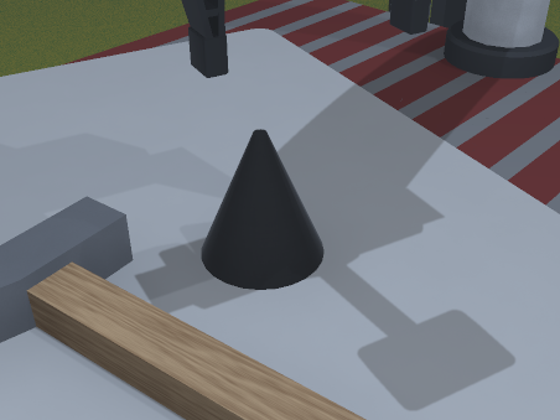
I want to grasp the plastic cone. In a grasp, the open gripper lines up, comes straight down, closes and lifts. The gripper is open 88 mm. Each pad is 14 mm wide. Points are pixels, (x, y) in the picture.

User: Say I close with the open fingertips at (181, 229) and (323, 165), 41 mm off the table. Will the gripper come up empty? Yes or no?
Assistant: No
